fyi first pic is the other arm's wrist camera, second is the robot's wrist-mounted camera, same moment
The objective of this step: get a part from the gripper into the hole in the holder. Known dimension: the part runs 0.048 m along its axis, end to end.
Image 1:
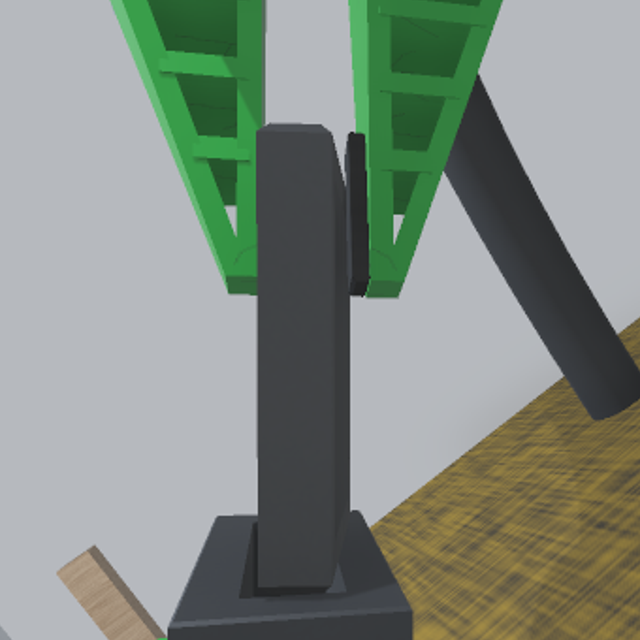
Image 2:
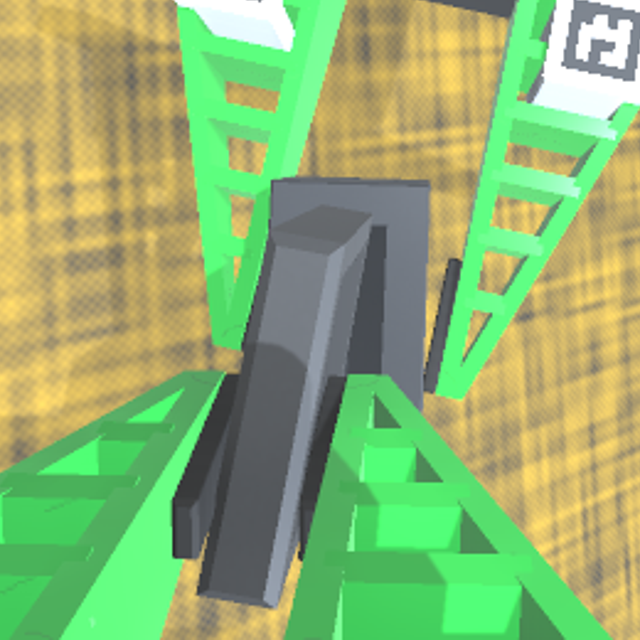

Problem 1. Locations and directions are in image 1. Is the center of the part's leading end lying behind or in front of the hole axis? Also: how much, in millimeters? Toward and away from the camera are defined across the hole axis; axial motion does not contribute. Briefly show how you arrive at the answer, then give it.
Image 1: leading end at (312, 555), hole at (291, 550)
Image 2: leading end at (326, 325), hole at (343, 355)
Let g be the gap along the axis, d the offset away from image 1's camera, and s the offset to the right in image 1
s ≈ 2.7 mm
In image 1 it looks -0.7 mm out along the axis: 0.97 g + 0.25 d = -0.7
In image 2 it looks -2.9 mm out along the axis: 0.22 g + 0.92 d + 0.32 s = -2.9
Solving: g = 0.4 mm, d = -4.2 mm
Final answer: in front, 4.2 mm
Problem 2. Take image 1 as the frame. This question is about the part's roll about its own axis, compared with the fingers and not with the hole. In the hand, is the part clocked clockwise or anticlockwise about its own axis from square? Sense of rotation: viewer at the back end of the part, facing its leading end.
clockwise
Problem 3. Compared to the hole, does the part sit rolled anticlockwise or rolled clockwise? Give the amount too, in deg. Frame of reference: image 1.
clockwise, 8°
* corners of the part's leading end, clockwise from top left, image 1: (306, 527), (341, 527), (321, 594), (272, 594)
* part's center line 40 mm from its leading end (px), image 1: (312, 235)
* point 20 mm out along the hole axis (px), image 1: (290, 398)
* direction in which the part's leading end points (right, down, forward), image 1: [-0.01, 1.00, 0.04]
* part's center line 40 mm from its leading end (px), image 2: (284, 395)
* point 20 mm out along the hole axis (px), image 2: (328, 389)
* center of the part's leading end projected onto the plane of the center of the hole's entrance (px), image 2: (326, 324)
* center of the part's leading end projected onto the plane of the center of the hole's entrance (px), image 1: (312, 558)
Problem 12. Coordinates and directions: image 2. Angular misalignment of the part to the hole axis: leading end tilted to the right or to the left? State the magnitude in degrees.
0°
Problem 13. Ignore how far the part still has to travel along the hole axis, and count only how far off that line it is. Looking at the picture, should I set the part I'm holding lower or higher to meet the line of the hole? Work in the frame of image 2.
lower
